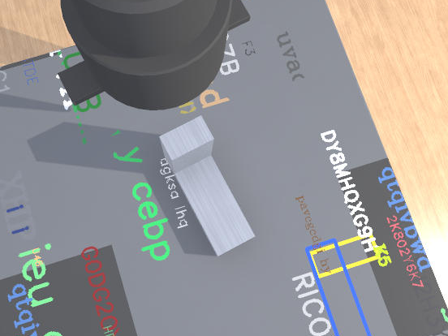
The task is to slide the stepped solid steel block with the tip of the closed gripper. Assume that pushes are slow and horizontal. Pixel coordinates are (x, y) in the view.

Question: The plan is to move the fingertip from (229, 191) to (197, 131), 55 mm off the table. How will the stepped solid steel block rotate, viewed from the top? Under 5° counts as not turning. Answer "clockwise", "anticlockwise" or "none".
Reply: anticlockwise
